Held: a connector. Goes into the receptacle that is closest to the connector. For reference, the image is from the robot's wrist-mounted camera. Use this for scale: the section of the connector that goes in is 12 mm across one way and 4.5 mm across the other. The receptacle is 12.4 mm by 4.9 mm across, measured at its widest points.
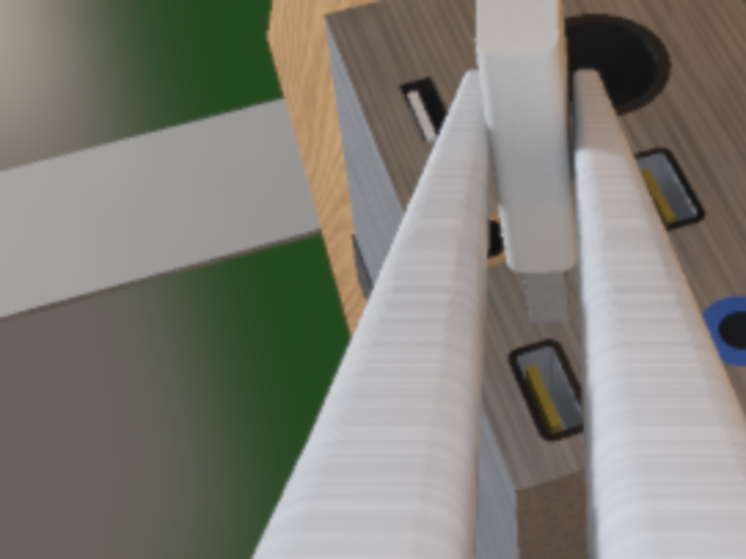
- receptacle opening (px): (550, 389)
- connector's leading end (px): (549, 278)
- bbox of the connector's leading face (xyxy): [529, 234, 569, 323]
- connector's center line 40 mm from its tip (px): (523, 51)
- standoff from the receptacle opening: 0.020 m
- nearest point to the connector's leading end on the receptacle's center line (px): (548, 285)
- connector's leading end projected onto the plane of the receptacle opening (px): (551, 382)
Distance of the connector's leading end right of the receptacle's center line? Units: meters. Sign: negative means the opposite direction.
0.000
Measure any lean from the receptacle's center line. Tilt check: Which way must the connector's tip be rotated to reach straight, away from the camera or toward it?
The tip must be rotated 5.2° toward the camera.
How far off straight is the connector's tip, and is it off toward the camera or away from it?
5.2°, away from the camera
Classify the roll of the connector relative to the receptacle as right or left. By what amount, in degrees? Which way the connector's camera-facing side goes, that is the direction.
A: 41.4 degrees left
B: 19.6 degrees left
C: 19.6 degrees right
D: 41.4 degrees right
B
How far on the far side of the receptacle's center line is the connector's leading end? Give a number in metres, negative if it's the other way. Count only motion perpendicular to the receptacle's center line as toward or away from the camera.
0.001
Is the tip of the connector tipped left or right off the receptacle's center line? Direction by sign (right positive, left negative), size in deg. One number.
3.0
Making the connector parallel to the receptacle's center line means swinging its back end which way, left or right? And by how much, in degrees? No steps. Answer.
right, 3.0 degrees
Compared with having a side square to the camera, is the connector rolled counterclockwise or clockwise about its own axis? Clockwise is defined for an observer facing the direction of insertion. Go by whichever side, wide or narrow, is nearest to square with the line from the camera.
clockwise
